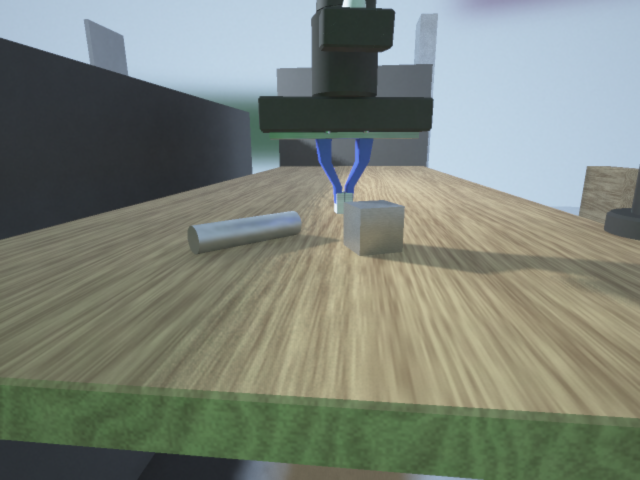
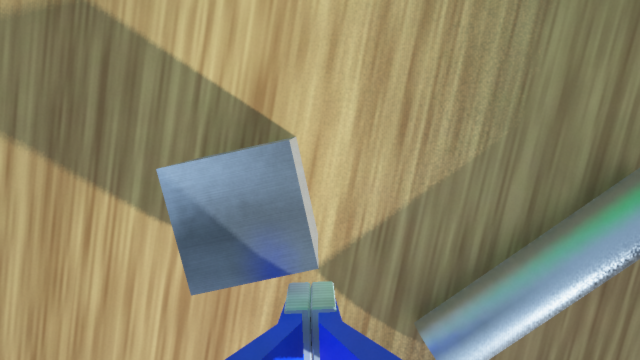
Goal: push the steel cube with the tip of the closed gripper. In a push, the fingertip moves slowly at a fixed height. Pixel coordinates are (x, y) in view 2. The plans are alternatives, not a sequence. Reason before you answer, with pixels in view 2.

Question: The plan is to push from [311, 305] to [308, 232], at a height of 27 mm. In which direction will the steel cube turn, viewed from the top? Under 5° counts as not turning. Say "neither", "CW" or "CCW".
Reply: Center of mass: [250, 206]
Looking along the push, its line passes 20 mm right of the center of mass.
Pushing on the right turns it counterclockwise.
Answer: CCW

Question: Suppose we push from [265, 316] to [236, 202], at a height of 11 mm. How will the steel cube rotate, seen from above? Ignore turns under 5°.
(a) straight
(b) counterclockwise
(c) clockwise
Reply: Center of mass: [250, 206]
Looking along the push, its line passes 6 mm left of the center of mass.
Pushing on the left turns it clockwise.
Answer: c

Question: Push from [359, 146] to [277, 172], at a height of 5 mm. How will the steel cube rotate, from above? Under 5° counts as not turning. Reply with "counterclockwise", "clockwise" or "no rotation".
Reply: Center of mass: [250, 206]
Looking along the push, its line passes 7 mm right of the center of mass.
Pushing on the right turns it counterclockwise.
Answer: counterclockwise

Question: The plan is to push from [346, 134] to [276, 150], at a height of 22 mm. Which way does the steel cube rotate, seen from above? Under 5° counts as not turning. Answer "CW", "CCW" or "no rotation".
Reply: Center of mass: [250, 206]
Looking along the push, its line passes 17 mm right of the center of mass.
Pushing on the right turns it counterclockwise.
Answer: CCW

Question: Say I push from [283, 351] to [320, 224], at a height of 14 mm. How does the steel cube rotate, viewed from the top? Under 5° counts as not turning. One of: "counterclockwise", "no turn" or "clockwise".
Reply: Center of mass: [250, 206]
Looking along the push, its line passes 26 mm right of the center of mass.
Pushing on the right turns it counterclockwise.
Answer: counterclockwise

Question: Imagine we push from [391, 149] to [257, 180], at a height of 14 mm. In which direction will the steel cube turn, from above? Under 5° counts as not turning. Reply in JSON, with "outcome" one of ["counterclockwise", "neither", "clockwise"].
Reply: Center of mass: [250, 206]
Looking along the push, its line passes 7 mm right of the center of mass.
Pushing on the right turns it counterclockwise.
Answer: {"outcome": "counterclockwise"}
